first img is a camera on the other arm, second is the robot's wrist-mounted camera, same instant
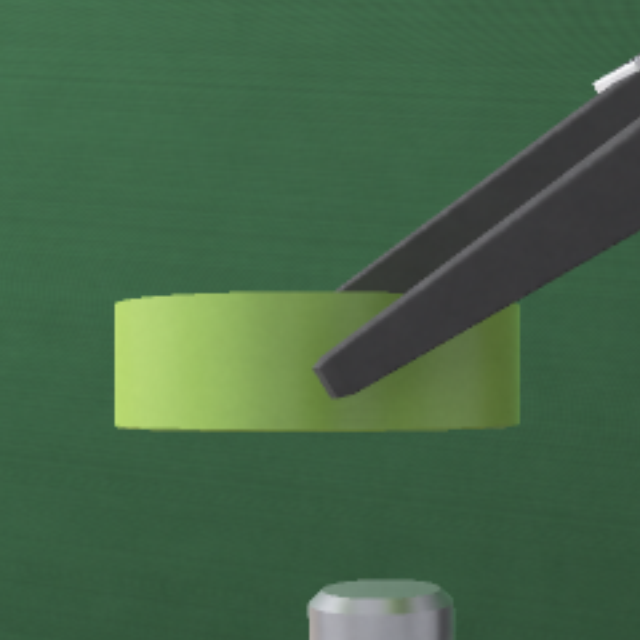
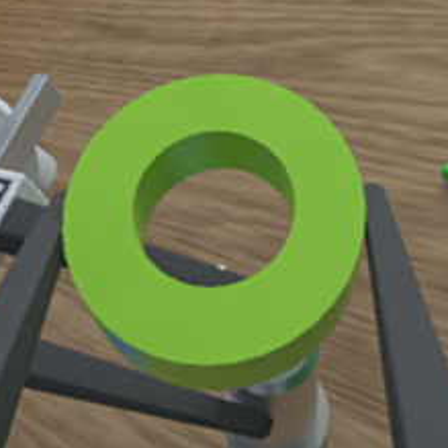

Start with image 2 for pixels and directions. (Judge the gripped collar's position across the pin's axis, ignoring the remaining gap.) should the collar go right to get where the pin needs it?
yes

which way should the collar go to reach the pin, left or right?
right

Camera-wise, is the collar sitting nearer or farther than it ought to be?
farther

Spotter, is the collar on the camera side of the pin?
No

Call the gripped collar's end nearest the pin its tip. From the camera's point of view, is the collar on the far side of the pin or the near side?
The far side
